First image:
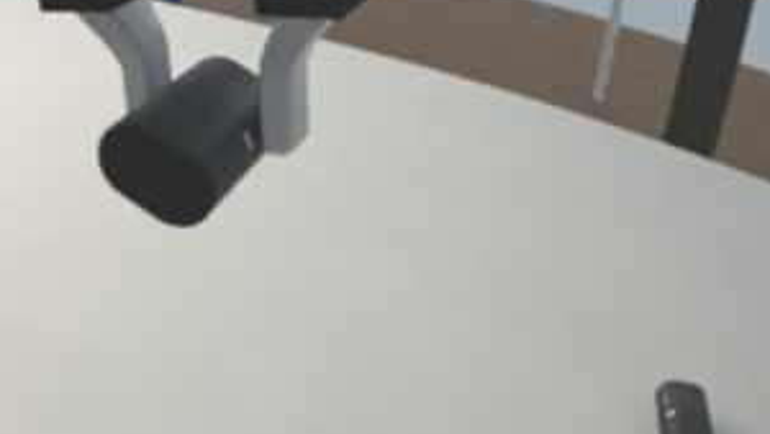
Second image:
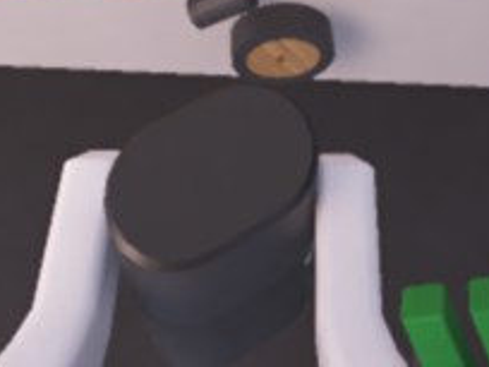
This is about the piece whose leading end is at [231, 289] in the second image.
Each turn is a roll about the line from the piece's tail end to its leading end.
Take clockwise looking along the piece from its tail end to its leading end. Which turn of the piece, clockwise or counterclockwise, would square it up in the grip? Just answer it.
clockwise

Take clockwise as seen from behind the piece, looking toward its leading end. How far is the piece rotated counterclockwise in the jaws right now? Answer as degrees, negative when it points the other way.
31
